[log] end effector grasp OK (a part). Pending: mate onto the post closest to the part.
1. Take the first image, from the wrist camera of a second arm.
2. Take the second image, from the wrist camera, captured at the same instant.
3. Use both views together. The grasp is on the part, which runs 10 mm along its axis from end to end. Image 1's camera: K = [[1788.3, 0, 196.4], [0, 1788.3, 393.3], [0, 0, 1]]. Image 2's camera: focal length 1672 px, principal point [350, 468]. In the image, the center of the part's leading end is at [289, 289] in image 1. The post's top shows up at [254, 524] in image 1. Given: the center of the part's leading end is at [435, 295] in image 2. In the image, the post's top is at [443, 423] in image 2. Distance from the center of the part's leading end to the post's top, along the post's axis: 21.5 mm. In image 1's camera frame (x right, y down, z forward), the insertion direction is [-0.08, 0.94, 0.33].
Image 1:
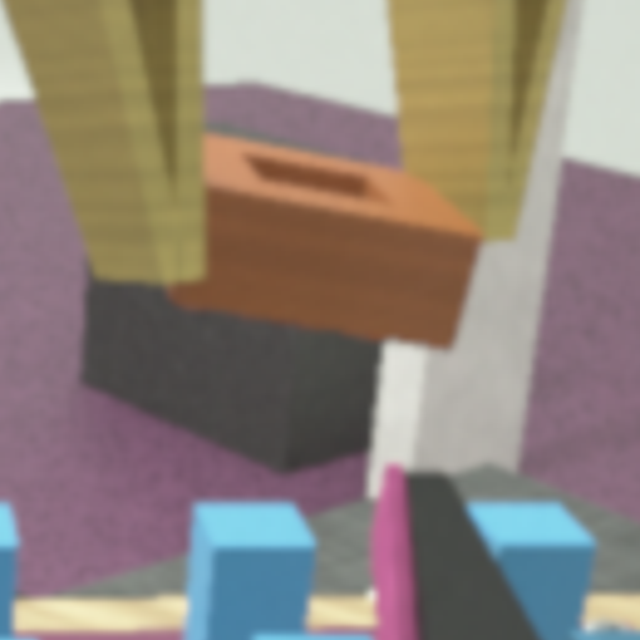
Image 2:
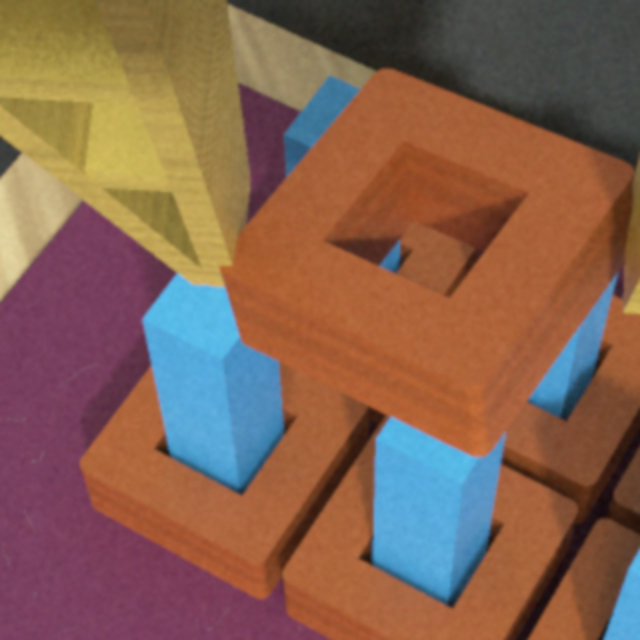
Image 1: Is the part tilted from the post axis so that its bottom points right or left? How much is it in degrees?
Left, 7.5 degrees
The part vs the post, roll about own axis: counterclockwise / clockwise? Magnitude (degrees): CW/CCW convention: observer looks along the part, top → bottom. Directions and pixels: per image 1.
Clockwise, 3.0 degrees
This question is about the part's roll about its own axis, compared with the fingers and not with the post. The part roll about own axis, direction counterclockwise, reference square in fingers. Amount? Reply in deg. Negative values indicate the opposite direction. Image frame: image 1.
-29.4
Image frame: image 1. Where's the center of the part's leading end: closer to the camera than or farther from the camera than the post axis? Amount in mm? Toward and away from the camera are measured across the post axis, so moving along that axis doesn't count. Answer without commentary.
Farther, 1.2 mm
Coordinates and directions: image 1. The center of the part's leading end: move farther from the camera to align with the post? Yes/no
No
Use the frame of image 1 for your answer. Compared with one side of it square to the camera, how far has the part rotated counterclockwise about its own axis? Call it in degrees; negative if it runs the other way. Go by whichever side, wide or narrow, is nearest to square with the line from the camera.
13.5
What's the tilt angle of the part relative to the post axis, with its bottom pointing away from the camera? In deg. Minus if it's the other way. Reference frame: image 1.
-1.9
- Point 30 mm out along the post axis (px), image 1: [285, 193]
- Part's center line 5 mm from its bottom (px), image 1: [303, 233]
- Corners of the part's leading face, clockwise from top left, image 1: [140, 231], [389, 276], [457, 354], [170, 305]
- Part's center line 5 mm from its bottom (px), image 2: [430, 256]
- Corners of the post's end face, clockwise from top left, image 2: [424, 366], [509, 408], [462, 483], [375, 439]
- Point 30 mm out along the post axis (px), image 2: [461, 233]
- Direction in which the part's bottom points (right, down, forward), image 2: [0.12, 0.52, 0.85]
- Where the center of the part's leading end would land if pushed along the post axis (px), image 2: [425, 424]
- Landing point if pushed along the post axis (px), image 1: [267, 520]
